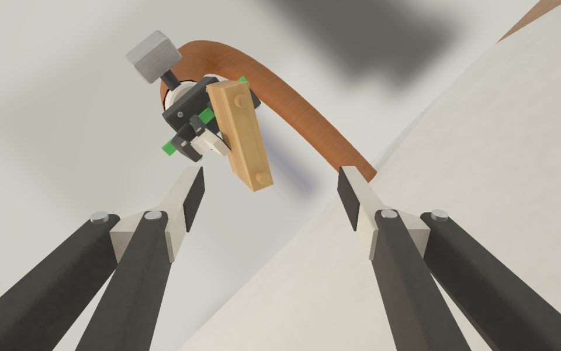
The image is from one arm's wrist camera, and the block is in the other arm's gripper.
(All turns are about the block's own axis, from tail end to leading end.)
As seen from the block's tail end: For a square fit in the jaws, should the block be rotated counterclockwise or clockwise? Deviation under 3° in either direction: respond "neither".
Clockwise
